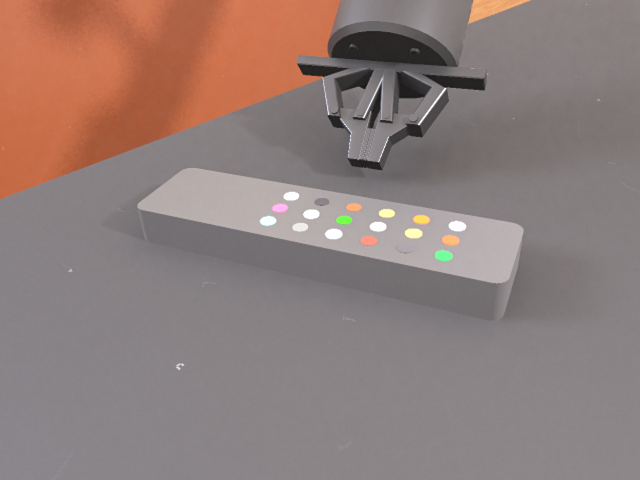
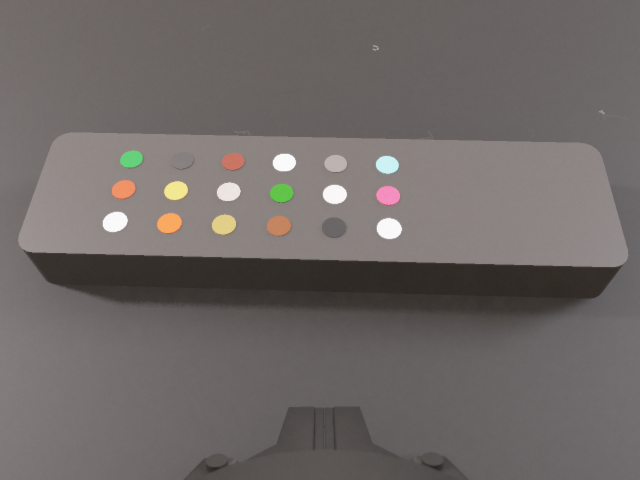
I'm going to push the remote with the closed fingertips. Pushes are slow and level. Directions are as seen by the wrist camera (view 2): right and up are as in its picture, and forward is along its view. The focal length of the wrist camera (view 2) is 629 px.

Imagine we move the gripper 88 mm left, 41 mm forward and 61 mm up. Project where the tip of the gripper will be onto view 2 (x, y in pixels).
(45, 194)

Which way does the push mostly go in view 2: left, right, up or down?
left

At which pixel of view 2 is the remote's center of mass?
(321, 212)

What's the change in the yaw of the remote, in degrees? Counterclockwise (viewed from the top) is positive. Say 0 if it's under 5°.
-14
